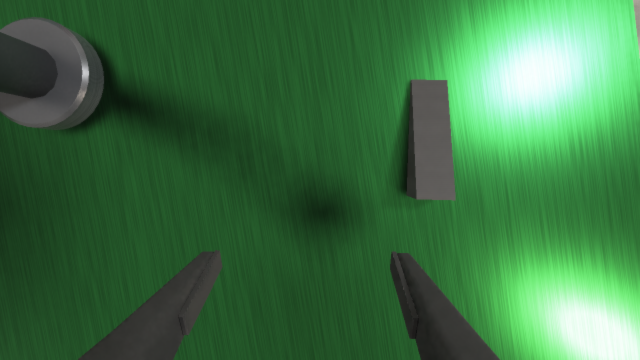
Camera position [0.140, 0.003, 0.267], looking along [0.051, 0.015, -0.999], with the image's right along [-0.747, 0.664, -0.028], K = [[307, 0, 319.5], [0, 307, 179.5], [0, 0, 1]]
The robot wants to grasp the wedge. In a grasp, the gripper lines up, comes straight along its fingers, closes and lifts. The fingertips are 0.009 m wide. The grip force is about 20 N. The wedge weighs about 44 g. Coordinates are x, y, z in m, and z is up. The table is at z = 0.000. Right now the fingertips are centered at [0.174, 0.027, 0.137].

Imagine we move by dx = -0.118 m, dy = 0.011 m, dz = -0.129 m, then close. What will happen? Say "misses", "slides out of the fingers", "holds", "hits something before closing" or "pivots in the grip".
holds
